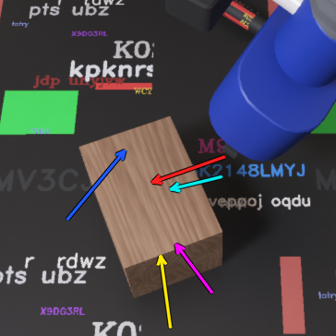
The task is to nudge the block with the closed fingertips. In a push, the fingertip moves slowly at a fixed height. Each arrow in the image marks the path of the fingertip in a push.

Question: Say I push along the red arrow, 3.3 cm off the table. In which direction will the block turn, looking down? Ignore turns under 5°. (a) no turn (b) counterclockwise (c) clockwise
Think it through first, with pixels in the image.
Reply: The push goes from (224, 157) to (153, 182).
In the image, it goes mostly left.
The center of mass is at (152, 207). Projected to the push's height, it's at (151, 203).
The push's line passes above the center of mass.
Pushing left, above the center of mass, turns it counterclockwise.
Answer: b
